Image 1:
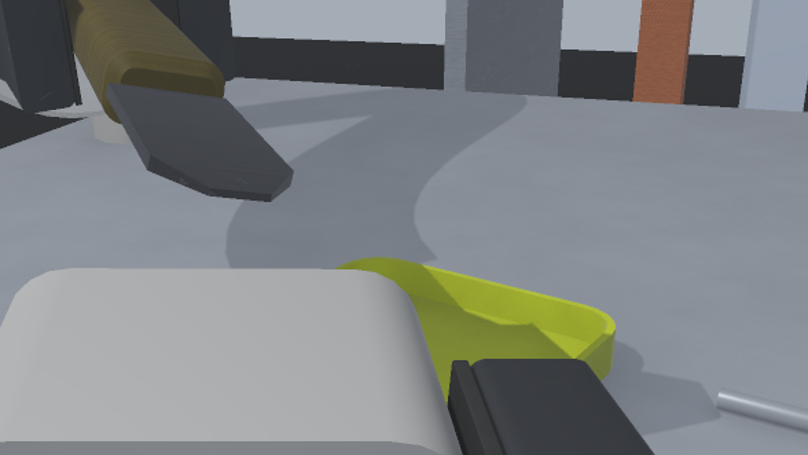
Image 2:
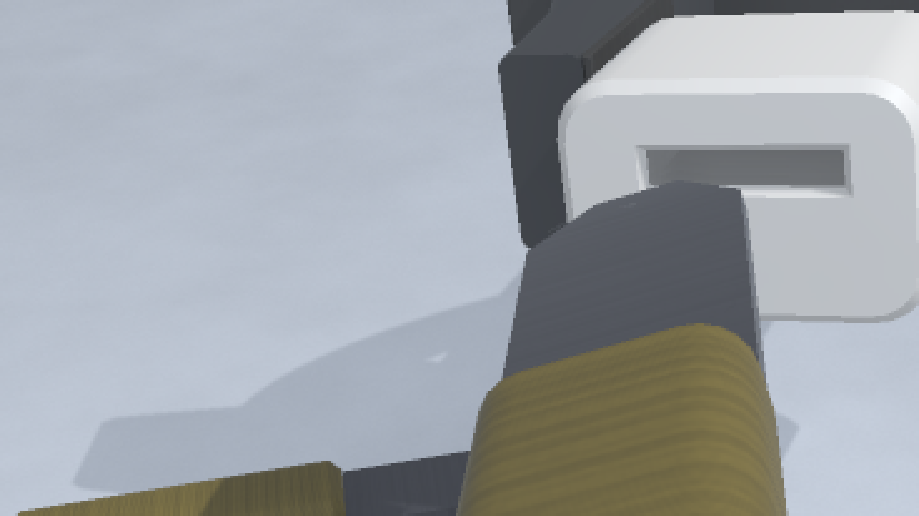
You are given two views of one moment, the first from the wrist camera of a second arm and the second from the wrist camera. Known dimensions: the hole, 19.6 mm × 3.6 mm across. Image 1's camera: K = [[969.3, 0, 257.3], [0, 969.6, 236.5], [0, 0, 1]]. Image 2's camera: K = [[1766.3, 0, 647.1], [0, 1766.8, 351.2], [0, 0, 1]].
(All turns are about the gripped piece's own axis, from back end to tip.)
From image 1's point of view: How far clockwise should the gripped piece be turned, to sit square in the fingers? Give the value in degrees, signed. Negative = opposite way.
-17.3
